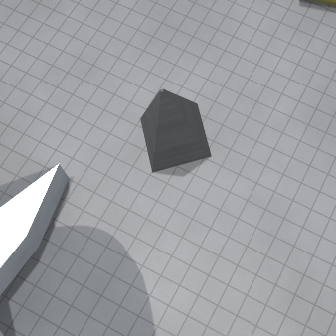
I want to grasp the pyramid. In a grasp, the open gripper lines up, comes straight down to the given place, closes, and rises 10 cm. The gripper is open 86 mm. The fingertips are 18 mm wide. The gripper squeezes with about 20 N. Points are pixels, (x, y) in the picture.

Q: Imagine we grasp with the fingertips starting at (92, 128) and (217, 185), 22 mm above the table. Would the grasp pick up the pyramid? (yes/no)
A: no
